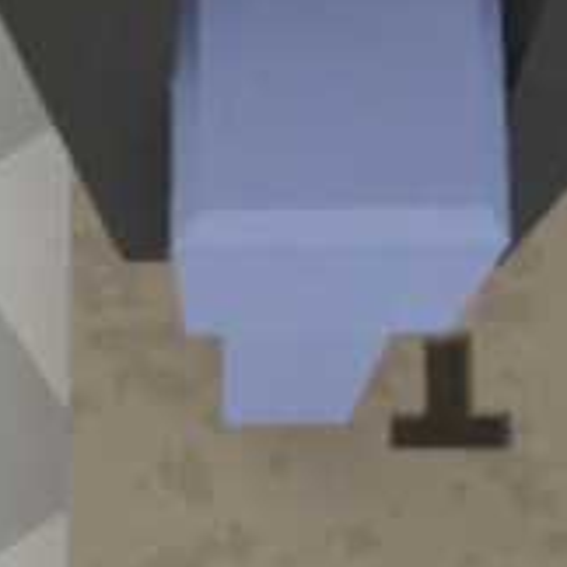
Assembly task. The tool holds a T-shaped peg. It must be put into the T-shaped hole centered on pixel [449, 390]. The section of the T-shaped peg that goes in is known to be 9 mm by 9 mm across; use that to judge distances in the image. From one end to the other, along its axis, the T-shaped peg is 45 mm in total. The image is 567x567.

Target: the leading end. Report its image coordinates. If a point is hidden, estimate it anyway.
(283, 366)
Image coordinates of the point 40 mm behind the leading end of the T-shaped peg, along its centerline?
(328, 134)
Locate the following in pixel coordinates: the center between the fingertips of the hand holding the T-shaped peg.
(305, 225)
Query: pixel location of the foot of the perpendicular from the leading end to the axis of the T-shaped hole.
(454, 384)
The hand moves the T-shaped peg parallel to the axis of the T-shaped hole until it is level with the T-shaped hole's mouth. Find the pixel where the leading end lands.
(282, 373)
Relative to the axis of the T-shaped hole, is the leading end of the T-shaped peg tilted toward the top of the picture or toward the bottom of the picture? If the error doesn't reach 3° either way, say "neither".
neither
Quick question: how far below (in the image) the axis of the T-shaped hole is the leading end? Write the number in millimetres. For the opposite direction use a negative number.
-1.4
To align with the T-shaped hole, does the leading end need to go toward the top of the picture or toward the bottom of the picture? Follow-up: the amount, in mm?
down, 1.4 mm
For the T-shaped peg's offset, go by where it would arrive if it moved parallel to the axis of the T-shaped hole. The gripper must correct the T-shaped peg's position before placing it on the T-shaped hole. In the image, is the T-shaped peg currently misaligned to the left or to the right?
To the left
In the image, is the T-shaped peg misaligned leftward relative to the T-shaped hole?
Yes
